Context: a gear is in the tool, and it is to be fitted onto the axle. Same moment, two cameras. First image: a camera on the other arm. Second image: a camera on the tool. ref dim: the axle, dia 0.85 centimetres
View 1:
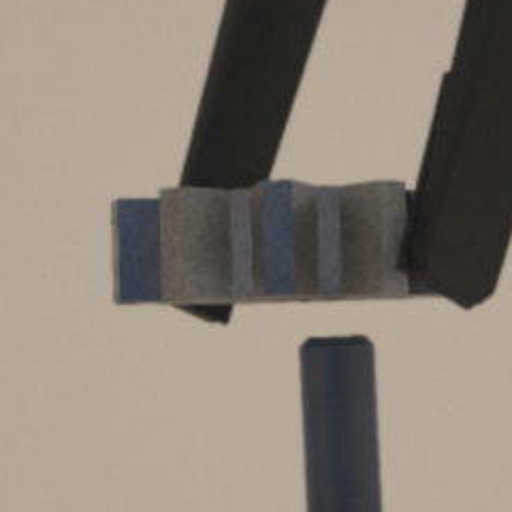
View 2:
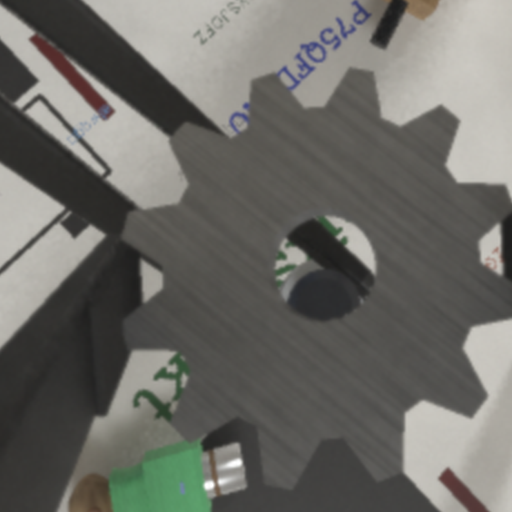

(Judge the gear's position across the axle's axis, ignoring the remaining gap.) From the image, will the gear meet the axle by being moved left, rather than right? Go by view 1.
No
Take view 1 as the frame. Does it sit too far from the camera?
No.
